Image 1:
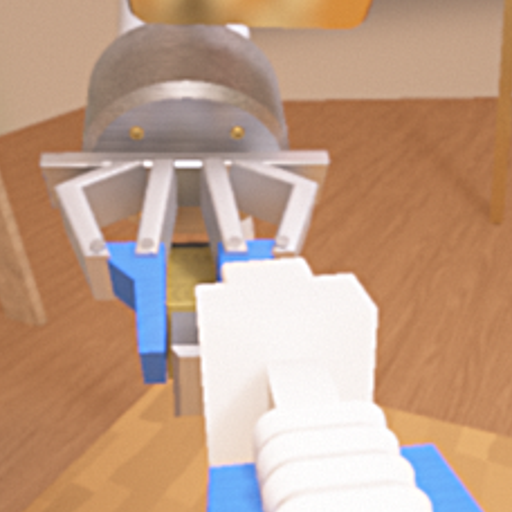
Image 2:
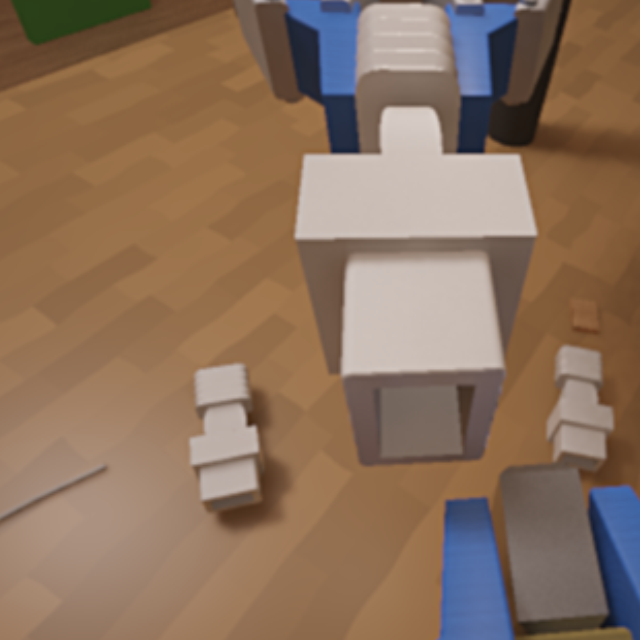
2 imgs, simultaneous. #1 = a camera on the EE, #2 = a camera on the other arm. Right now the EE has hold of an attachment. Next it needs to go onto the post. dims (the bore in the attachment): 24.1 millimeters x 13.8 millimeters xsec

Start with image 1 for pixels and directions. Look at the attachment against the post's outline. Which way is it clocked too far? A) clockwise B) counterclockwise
B
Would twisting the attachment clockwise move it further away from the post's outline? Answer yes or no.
No
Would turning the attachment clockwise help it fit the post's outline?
Yes.
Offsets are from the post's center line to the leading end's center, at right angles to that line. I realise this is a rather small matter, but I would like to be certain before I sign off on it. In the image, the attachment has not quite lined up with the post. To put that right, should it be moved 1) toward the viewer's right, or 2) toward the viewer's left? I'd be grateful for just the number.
2
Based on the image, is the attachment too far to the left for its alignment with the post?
No
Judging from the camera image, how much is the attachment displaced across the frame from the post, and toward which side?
21.2 mm toward the right
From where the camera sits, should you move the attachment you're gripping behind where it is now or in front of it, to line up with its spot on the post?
Behind
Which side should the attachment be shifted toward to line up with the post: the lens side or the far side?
the far side
